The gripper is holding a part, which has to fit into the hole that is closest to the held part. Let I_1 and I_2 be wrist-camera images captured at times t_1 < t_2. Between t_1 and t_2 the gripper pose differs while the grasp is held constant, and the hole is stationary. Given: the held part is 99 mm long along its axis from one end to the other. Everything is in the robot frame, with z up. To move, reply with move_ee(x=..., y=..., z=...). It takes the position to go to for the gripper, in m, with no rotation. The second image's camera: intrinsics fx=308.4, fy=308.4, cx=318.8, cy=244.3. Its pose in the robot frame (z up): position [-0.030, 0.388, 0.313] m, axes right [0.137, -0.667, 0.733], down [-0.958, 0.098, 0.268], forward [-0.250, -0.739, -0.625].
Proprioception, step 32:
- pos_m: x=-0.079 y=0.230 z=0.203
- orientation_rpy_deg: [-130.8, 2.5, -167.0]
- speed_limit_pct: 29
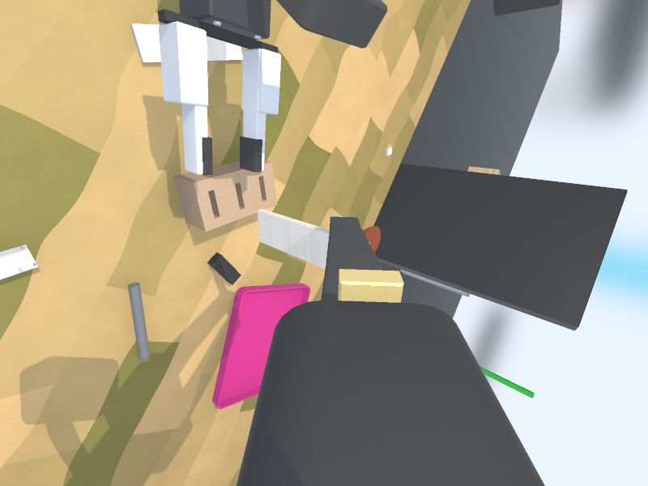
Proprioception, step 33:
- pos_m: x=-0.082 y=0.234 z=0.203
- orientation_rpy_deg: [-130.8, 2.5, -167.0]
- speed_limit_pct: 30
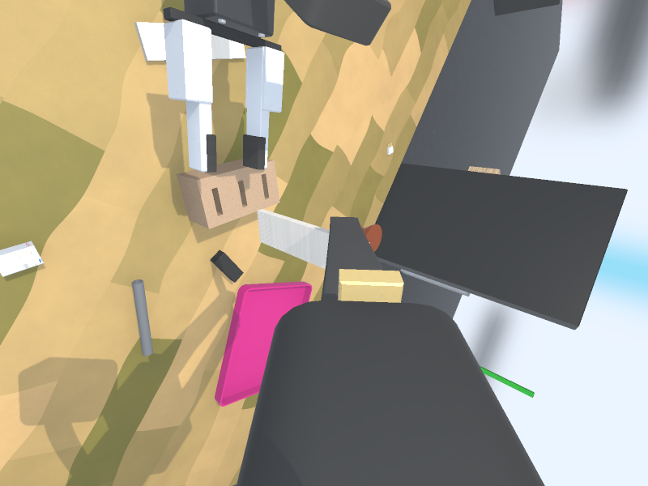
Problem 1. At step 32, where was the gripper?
x=-0.079 y=0.230 z=0.203

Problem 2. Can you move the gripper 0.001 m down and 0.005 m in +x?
move_ee(x=-0.077, y=0.234, z=0.202)
